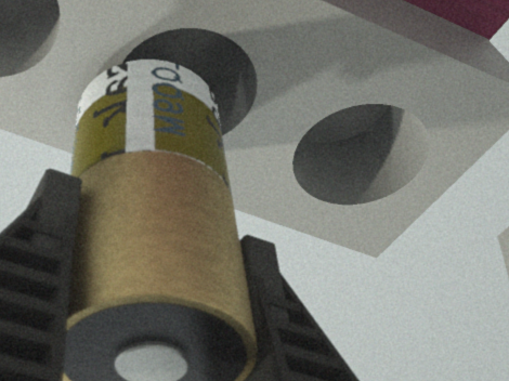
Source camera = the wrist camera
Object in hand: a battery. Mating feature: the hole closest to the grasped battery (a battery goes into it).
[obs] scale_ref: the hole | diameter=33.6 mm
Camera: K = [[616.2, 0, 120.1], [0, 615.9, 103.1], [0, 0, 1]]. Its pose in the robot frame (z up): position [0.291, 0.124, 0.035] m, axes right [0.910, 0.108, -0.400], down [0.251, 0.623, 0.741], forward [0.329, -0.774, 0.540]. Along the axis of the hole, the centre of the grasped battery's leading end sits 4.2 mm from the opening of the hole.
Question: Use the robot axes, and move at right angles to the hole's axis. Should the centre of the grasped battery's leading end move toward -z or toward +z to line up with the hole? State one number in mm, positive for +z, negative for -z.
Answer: -8.0

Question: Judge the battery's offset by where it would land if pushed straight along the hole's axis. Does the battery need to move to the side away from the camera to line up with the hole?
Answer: No

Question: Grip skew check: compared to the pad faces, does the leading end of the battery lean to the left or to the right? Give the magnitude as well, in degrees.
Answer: 1 degree left

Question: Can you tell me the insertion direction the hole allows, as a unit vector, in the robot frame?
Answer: [0.14, -0.99, 0.00]

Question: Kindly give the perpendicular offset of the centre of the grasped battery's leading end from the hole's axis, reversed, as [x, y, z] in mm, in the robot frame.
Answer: [6.2, 0.9, -8.0]

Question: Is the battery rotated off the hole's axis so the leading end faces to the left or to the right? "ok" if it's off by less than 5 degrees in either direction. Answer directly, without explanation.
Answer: ok

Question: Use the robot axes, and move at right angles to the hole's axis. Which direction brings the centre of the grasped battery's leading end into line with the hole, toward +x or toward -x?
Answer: +x

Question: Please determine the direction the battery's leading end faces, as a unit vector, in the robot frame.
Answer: [0.13, -0.99, -0.03]

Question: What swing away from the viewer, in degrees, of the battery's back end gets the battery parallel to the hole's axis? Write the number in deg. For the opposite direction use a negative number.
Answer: -2

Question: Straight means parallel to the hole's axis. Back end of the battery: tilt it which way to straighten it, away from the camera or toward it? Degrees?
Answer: Toward the camera, 2°

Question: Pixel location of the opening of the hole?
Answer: (185,90)

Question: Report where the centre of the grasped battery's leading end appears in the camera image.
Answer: (147,117)

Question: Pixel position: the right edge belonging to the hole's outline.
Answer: (257,86)

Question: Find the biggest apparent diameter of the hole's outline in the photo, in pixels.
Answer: 143

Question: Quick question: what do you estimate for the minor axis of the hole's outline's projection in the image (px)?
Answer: 116

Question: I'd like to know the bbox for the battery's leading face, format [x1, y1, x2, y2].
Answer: [77, 58, 217, 168]

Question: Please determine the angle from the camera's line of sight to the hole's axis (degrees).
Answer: 35

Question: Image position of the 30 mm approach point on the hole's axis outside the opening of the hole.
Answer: (194,176)

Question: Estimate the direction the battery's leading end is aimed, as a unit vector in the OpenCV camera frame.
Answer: [0.02, -0.61, 0.79]

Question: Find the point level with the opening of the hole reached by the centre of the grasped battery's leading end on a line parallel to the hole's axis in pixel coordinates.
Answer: (147,106)

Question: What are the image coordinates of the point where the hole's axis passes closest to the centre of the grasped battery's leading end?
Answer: (186,100)
